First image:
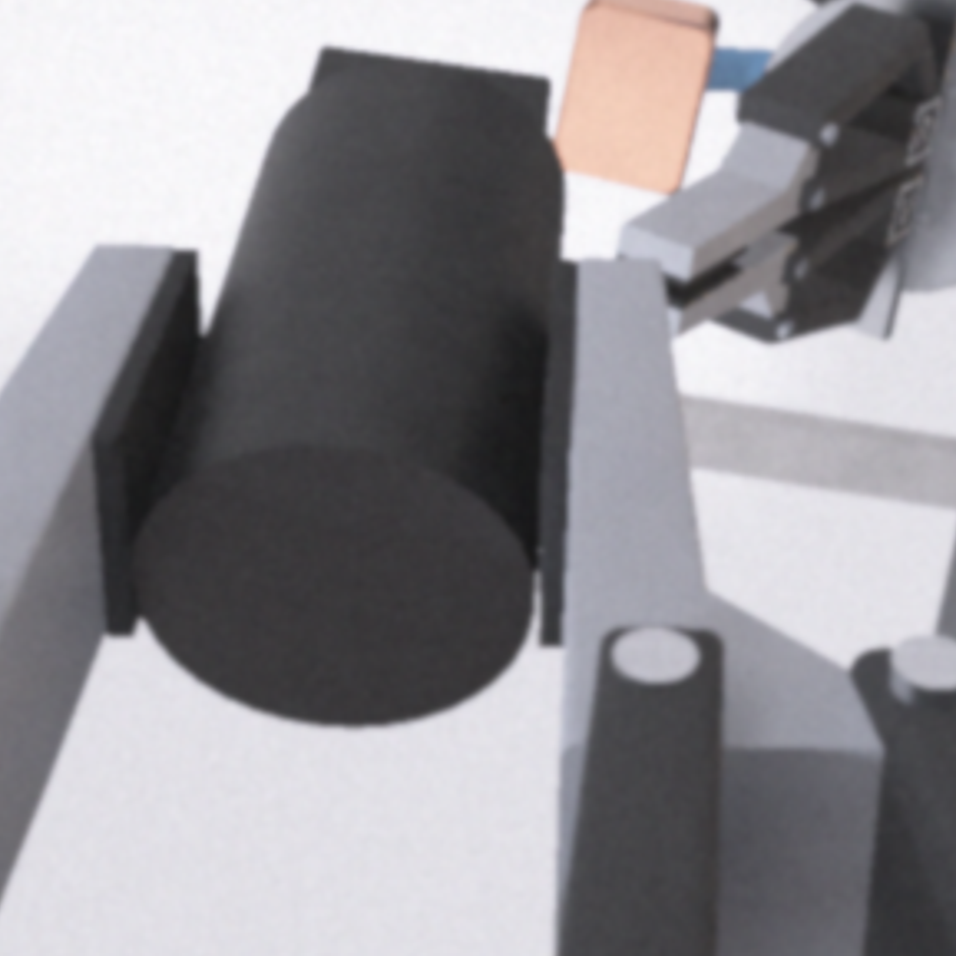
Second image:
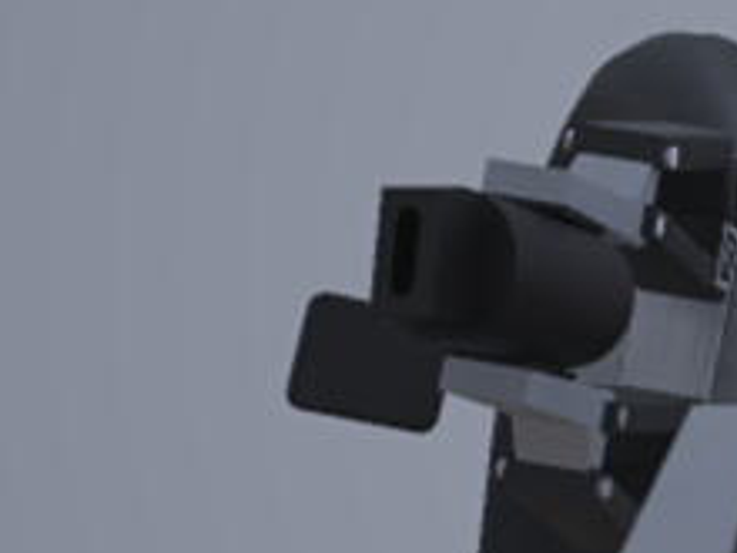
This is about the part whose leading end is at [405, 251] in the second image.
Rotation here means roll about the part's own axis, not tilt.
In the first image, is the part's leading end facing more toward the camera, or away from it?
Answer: away
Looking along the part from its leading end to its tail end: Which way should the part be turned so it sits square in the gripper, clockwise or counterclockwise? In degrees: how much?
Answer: 7° clockwise
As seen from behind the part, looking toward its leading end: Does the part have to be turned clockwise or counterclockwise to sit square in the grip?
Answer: counterclockwise
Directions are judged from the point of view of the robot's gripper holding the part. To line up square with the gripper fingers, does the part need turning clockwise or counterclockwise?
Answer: counterclockwise
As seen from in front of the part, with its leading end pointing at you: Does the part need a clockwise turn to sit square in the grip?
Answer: yes
